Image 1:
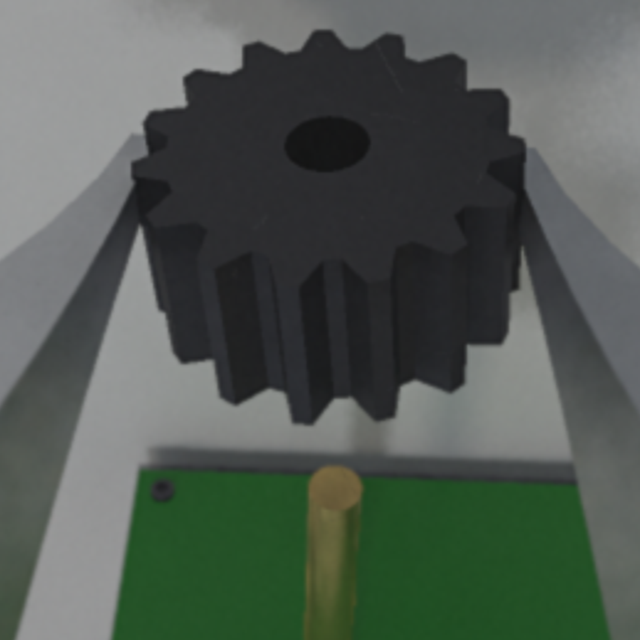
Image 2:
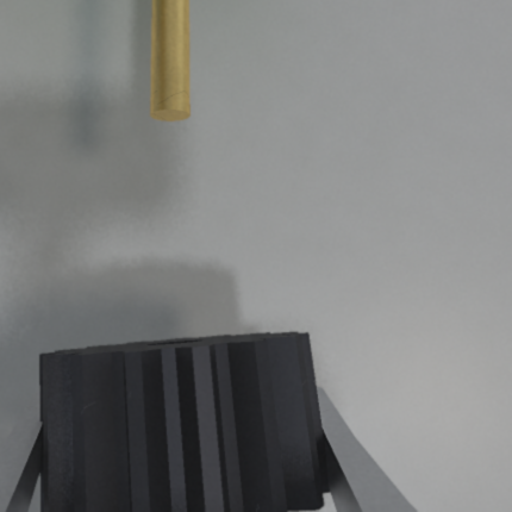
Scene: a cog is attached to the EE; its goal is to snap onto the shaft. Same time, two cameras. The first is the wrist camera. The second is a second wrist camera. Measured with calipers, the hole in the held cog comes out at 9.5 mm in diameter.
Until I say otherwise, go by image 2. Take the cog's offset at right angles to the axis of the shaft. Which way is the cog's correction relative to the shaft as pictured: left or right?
Left
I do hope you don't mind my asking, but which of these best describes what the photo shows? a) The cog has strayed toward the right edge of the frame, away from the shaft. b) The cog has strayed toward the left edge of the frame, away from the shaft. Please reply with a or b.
a
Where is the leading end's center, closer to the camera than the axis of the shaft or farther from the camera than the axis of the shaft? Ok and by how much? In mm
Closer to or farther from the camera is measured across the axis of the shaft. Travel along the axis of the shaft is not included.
farther, 2.8 mm
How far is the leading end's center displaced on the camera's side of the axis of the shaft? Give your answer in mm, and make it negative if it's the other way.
-2.8
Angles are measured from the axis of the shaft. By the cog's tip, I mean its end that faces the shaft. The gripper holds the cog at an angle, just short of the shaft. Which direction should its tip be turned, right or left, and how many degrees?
Right, 5 degrees
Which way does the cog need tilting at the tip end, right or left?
Right
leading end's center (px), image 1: (337, 280)
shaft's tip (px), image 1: (335, 487)
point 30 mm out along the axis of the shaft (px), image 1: (342, 341)
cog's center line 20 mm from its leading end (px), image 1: (328, 154)
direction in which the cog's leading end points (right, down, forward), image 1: [0.06, 0.78, 0.62]
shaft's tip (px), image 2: (170, 115)
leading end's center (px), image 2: (174, 342)
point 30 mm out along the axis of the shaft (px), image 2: (169, 291)
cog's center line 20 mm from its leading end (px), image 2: (184, 483)
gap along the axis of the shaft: 37.8 mm
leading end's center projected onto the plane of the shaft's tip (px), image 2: (174, 120)
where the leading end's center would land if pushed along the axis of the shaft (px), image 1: (329, 470)
